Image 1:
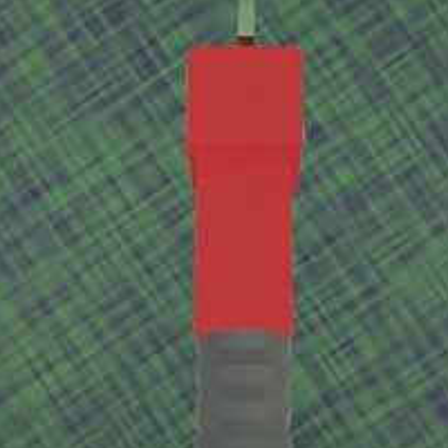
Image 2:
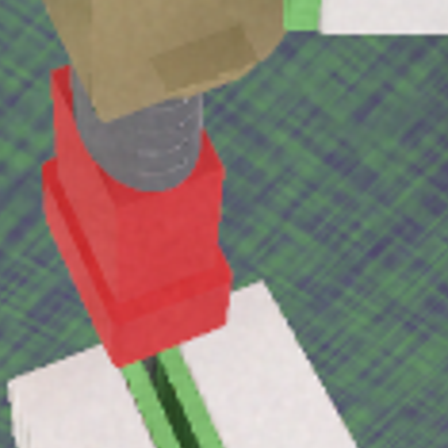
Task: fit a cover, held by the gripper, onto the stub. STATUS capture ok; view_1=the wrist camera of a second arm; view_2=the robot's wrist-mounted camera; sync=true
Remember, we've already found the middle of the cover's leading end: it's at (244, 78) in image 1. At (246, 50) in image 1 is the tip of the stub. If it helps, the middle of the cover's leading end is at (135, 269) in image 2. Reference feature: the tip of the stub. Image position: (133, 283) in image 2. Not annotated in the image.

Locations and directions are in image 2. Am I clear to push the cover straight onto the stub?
Yes. It's lined up and straight, so guide it straight on.
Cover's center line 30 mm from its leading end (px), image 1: (243, 426)
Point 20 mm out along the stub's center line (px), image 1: (246, 269)
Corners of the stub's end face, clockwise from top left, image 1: (238, 35), (254, 35), (254, 64), (238, 64)
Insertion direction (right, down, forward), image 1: [0.00, -0.94, 0.34]
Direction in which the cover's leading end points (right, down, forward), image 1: [0.00, -0.94, 0.34]
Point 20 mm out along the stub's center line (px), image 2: (132, 162)
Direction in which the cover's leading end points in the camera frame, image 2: [0.00, 0.38, 0.92]
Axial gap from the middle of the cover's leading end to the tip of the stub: 2.8 mm
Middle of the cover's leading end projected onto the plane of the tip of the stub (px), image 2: (135, 284)
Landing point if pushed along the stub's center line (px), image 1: (245, 49)
